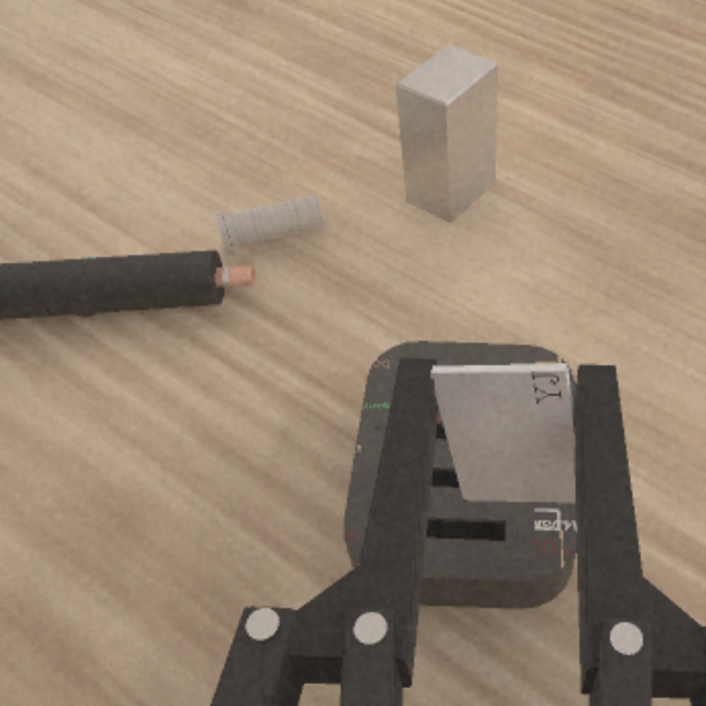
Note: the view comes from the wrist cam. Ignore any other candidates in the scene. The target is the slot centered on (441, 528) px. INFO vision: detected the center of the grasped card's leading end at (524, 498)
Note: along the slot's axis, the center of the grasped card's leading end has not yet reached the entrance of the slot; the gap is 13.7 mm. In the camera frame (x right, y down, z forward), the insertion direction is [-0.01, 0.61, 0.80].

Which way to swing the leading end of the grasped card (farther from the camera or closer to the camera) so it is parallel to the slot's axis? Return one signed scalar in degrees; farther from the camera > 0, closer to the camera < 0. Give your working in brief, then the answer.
If it were straight, the grasped card would be seen about 29° from end-on
It's seen about 45° from end-on
Its back end leans 45 - 29 = 16° farther from the camera, so its leading end points closer to the camera
=> 16
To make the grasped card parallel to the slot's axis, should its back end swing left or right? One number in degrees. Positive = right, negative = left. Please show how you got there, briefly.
Leading end at (524, 498)
30 mm back along its center line: (499, 377)
If it were straight, that would be at (530, 410)
The difference has a component of 29.7 px left
At about 5.88 px/mm, that's 29.7 / 5.88 = 5.1 mm
Its back end leans asin(5.1 / 30) = 10° that way, so its leading end points right
=> 10
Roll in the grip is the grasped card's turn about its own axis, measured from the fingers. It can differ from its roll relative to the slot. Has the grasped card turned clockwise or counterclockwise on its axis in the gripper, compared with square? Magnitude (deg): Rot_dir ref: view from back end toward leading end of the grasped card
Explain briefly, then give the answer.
Across its leading end, its midline runs from (464, 497) to (585, 499)
Square in the fingers, that would run from (463, 504) to (585, 492)
So it's rolled about 9° clockwise
=> clockwise, 9°
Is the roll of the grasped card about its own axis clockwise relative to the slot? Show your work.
Across its leading end, its midline runs from (464, 497) to (585, 499)
Matched to the slot, that would run from (463, 503) to (585, 493)
So it's rolled about 7° clockwise
=> yes
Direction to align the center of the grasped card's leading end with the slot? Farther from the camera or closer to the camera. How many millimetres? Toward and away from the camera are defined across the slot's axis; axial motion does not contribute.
farther, 0.7 mm
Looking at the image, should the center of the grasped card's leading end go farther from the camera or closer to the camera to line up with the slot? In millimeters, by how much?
farther, 0.7 mm
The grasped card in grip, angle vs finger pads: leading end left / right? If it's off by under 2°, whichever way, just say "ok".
right
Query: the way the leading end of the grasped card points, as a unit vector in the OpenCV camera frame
[0.17, 0.79, 0.59]
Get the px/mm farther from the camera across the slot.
4.3
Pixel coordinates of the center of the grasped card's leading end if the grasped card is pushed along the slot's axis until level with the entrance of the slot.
(521, 530)
